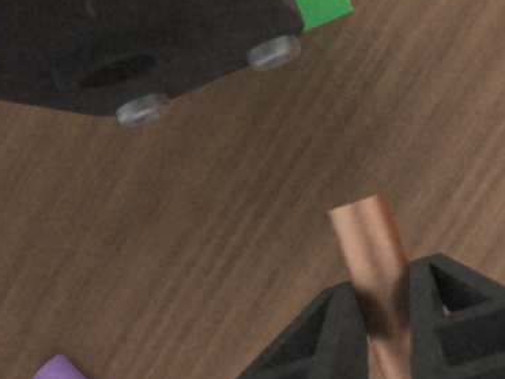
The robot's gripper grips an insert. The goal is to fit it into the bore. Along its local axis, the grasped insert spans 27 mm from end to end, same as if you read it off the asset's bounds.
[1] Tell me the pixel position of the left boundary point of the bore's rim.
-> [80, 86]

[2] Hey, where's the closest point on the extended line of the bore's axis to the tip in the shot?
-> [196, 261]

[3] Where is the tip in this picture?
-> [356, 201]

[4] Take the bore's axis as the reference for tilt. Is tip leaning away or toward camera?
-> toward

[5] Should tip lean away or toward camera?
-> away

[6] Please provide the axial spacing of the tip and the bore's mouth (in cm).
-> 2.0

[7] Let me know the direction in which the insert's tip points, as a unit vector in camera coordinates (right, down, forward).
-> [-0.32, -0.95, -0.04]

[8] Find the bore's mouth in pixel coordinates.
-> [119, 72]

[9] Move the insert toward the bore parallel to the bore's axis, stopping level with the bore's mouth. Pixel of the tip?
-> [293, 48]

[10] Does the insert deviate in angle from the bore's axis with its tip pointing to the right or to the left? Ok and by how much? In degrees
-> 4° right

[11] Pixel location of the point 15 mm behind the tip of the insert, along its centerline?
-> [394, 315]

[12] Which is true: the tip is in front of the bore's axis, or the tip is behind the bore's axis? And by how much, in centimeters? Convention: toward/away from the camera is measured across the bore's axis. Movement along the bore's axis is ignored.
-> 1.9 cm behind
